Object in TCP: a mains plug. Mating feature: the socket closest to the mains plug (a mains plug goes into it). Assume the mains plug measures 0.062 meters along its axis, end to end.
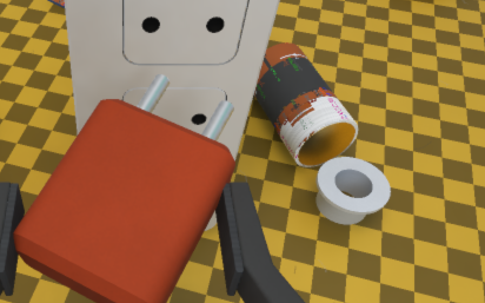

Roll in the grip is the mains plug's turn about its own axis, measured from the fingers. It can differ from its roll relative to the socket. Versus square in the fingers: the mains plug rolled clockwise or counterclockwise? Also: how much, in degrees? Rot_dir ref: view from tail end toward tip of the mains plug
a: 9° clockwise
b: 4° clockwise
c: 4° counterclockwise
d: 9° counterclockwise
c
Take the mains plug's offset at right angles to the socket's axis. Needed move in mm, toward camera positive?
3 mm
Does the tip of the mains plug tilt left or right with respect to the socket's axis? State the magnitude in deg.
Right, 31°
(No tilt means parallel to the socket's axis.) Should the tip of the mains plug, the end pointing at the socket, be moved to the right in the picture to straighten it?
No
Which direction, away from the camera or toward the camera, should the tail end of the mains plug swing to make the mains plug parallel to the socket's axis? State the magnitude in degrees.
Toward, 8°
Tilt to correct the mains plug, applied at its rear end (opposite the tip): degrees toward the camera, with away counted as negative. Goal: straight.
8°
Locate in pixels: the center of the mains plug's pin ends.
(194, 91)
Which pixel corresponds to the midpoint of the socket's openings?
(183, 25)
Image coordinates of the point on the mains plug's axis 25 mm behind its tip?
(151, 164)
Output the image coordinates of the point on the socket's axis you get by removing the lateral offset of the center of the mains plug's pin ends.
(190, 84)
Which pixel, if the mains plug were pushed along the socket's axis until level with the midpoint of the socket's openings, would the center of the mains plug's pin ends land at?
(187, 31)
